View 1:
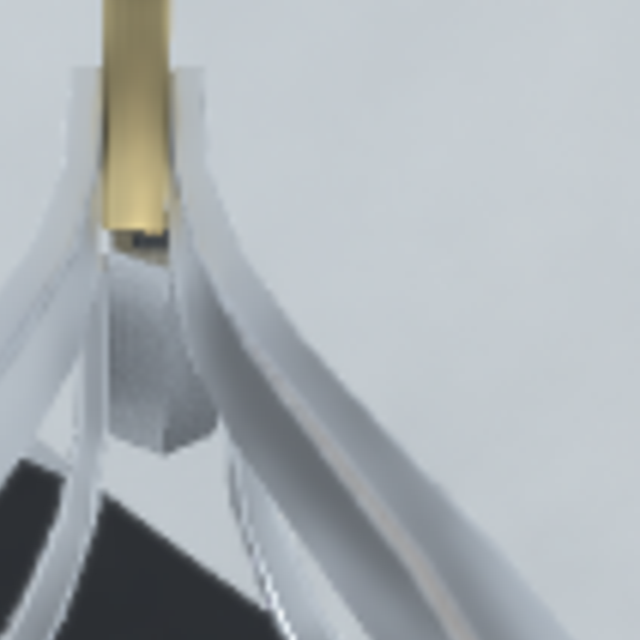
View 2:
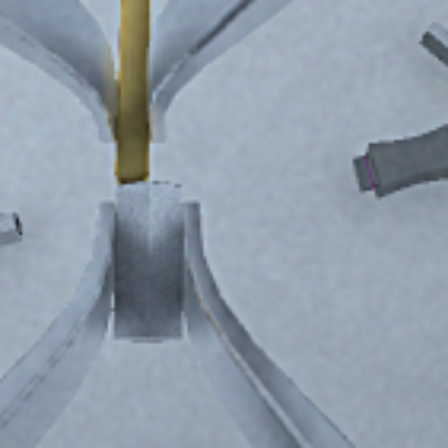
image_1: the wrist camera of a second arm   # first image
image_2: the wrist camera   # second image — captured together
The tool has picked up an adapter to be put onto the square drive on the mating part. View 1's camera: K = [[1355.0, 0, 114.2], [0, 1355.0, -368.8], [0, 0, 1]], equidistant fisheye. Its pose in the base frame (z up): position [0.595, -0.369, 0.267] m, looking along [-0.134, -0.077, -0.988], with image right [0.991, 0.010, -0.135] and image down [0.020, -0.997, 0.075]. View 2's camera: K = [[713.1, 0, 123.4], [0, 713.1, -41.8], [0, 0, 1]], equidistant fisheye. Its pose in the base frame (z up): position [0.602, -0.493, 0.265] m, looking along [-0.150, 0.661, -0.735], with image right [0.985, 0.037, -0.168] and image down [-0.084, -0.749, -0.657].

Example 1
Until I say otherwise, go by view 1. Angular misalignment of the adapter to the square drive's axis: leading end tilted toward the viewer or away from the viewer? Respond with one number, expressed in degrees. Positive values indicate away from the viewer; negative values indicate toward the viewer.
-5
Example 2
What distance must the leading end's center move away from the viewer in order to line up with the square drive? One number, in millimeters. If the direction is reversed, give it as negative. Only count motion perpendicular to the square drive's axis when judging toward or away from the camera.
-0.1
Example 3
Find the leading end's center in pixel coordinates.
(165, 229)
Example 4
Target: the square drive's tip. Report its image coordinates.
(135, 221)
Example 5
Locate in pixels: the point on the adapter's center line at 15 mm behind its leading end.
(163, 333)
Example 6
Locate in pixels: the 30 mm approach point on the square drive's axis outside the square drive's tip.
(133, 433)
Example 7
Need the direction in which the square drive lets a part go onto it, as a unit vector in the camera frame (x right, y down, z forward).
[0.00, -0.99, -0.14]
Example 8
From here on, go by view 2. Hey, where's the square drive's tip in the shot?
(132, 183)
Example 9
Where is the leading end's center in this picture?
(149, 189)
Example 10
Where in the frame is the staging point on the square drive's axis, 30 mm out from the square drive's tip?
(128, 342)
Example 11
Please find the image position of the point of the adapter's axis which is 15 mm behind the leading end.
(148, 268)
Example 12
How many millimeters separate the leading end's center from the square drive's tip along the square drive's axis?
1.1 mm
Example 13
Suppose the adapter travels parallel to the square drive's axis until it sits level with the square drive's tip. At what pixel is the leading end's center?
(149, 183)
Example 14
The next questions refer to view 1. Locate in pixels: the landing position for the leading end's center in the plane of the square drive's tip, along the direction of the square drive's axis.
(165, 220)
